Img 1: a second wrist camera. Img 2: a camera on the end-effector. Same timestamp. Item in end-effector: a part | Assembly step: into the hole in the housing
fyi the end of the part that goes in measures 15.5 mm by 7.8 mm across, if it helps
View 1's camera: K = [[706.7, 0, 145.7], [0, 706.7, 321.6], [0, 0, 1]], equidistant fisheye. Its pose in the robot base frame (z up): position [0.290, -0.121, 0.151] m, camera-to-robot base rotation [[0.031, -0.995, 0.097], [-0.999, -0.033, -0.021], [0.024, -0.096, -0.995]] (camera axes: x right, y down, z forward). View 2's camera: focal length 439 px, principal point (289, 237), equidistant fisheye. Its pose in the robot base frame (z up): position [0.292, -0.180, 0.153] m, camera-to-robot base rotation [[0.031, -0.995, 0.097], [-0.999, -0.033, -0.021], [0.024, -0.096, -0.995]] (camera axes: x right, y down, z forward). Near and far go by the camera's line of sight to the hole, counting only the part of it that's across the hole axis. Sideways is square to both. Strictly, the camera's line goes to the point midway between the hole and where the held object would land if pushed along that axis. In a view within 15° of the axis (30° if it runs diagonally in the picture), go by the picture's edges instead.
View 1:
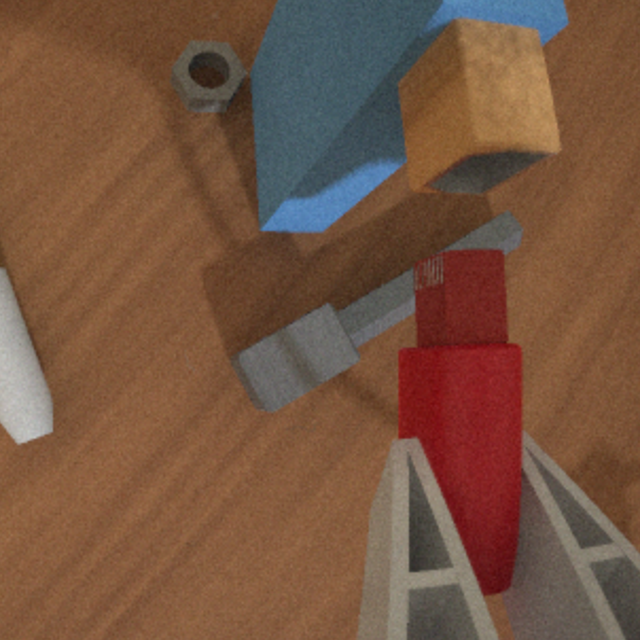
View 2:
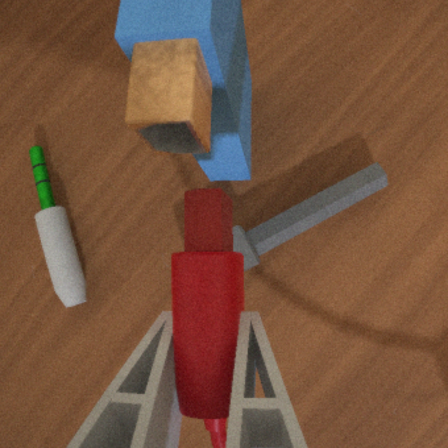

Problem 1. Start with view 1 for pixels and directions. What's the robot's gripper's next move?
Tilt the part's rear end 2° toward the viewer, pivoting on its tip. Move the part 5 mm to the right and 18 mm toward the viewer. Then slide it straight in.
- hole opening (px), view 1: (481, 173)
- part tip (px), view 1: (452, 257)
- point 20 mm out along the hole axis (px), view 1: (496, 349)
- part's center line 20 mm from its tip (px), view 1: (457, 404)
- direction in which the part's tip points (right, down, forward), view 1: [-0.02, -1.00, 0.06]
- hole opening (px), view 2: (171, 139)
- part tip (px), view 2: (209, 194)
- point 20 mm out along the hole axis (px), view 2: (168, 255)
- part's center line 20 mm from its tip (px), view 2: (209, 291)
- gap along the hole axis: 6 mm
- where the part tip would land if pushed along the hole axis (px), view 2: (209, 164)
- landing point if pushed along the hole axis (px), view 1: (448, 211)
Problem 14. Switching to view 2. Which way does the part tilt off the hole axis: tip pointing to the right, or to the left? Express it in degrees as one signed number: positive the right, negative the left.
-1
